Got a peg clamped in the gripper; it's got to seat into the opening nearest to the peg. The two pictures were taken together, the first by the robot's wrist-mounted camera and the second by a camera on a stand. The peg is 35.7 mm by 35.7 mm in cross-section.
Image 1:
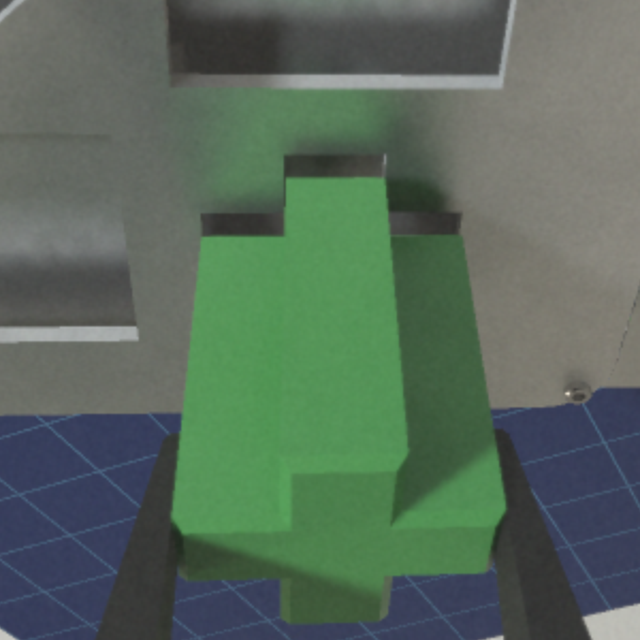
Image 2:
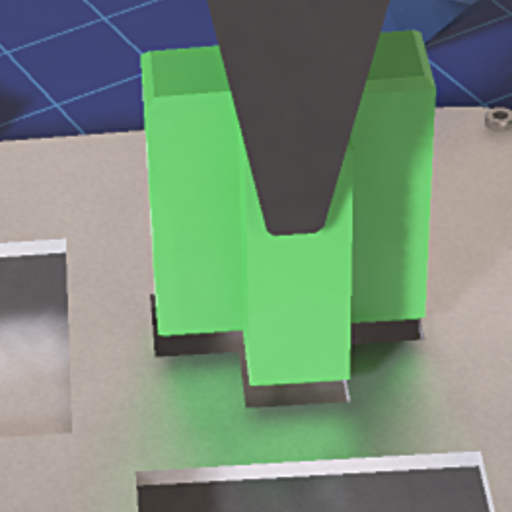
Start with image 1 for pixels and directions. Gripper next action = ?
It's lined up and straight, so push it straight in.
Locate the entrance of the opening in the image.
(331, 245)
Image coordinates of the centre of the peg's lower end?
(331, 260)
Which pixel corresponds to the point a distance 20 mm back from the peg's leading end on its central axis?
(334, 390)
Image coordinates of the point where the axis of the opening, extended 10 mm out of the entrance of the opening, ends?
(332, 304)
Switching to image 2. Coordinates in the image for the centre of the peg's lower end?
(286, 302)
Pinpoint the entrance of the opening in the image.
(284, 316)
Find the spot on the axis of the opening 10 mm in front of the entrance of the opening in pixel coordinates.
(283, 260)
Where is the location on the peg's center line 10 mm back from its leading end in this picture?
(285, 246)
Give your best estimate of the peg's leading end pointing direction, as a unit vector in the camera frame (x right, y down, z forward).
[0.12, 0.76, 0.64]
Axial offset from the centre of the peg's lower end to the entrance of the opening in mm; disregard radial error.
2.4 mm
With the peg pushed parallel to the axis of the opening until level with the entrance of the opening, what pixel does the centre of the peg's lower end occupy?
(286, 316)
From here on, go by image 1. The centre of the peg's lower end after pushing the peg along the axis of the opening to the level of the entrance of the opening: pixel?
(331, 246)
